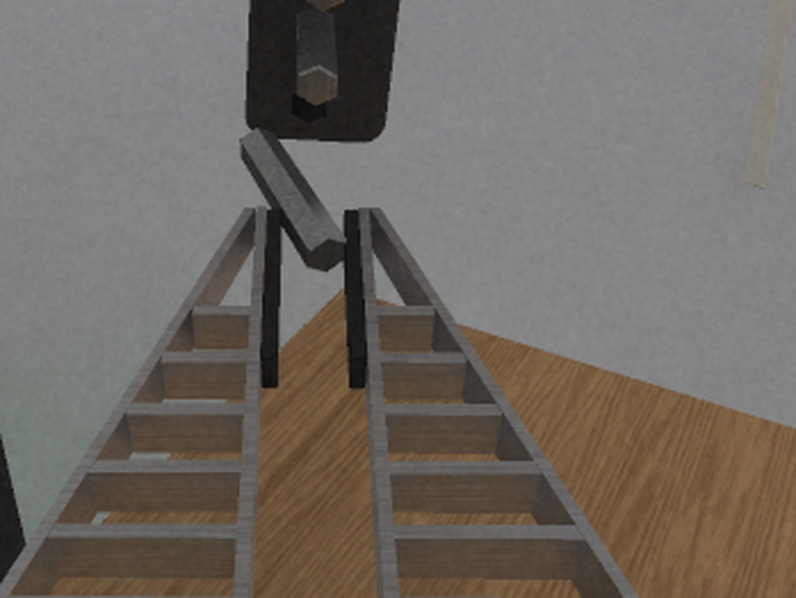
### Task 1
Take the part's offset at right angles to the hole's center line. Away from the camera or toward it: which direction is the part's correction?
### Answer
Toward the camera.
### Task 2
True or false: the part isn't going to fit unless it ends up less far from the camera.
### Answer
True
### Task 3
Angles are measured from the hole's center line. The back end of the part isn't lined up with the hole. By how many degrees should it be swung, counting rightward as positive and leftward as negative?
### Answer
-21°
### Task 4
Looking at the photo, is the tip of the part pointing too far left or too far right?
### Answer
It's pointing too far left.
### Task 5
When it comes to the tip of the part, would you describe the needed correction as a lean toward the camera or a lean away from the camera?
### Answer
Away
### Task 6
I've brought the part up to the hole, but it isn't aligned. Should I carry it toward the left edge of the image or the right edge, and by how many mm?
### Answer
The right edge, 8.7 mm
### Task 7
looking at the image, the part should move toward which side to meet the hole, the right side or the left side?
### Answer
the right side
